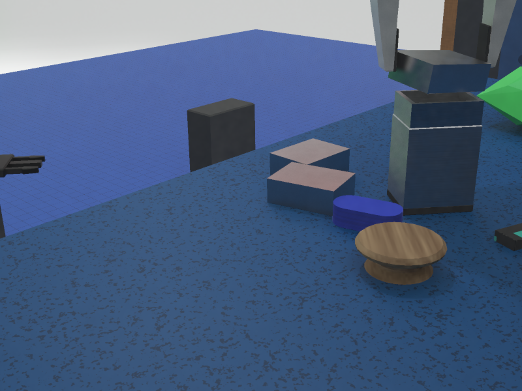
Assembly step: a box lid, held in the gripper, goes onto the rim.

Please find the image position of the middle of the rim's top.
x=438, y=95
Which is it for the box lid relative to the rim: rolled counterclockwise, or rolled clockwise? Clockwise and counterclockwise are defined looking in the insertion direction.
Counterclockwise
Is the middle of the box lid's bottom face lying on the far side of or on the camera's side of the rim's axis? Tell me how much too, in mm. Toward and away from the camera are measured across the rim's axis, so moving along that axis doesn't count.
Can't tell exactly from this view: somewhere between 5.0 mm to the camera's side and 7.0 mm to the far side. A closer look or another angle would help.
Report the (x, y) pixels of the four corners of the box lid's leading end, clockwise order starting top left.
x=387, y=77, x=443, y=76, x=484, y=91, x=427, y=94
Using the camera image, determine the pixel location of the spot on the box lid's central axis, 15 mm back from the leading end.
x=440, y=62
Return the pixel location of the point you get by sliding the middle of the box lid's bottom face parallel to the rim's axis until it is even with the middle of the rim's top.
x=435, y=94
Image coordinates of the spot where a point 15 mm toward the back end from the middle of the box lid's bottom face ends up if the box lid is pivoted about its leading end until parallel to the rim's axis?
x=437, y=62
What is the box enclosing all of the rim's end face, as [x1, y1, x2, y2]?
[395, 88, 484, 103]
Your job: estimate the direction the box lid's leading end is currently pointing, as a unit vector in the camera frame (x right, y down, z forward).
[-0.11, 0.91, 0.39]
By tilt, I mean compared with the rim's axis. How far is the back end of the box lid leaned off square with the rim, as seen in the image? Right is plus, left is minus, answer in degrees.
7°
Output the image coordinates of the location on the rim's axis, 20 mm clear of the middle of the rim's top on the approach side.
x=441, y=66
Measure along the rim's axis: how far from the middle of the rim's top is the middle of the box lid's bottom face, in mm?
6.6 mm
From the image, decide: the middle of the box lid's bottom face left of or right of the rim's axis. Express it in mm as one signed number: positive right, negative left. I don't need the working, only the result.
-2.2
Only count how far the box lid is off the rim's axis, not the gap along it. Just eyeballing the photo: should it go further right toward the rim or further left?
It should go further right.
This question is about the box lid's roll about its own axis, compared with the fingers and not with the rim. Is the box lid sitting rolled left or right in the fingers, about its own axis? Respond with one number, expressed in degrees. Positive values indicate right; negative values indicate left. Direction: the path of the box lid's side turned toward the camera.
23
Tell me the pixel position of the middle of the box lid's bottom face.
x=435, y=84
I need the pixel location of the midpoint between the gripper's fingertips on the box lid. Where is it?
x=436, y=67
